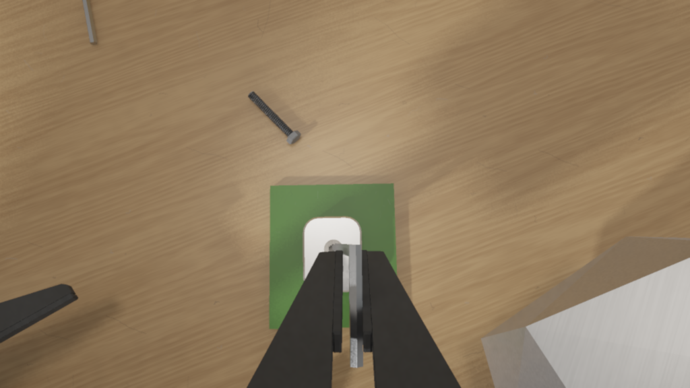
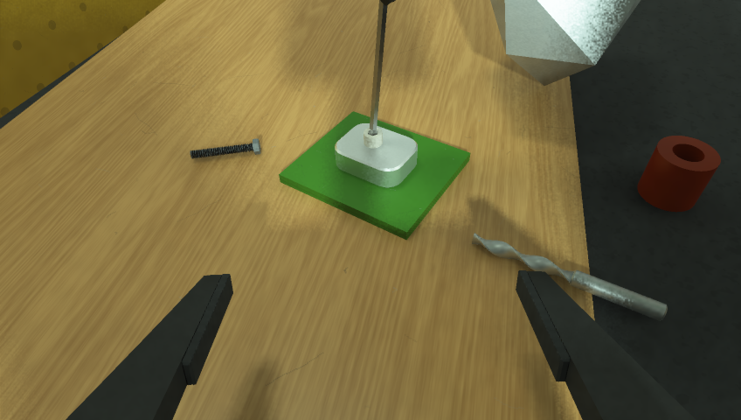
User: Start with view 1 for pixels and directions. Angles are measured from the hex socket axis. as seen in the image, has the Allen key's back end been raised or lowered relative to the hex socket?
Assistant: it's been lowered.
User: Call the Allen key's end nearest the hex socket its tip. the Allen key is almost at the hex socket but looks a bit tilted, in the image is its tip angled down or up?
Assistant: its tip is angled up.
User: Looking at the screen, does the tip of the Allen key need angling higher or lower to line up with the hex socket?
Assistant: Lower
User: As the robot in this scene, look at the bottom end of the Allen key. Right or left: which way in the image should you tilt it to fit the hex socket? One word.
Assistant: right
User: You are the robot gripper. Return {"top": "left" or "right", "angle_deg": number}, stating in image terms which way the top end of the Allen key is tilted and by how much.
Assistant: {"top": "right", "angle_deg": 5}
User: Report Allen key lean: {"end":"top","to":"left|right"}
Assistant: {"end":"top","to":"right"}
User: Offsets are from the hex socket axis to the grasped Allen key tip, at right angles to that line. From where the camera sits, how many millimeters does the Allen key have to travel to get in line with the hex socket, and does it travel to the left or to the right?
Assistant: 0.9 mm, to the left
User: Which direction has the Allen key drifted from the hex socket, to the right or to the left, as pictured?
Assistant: It has drifted to the right.
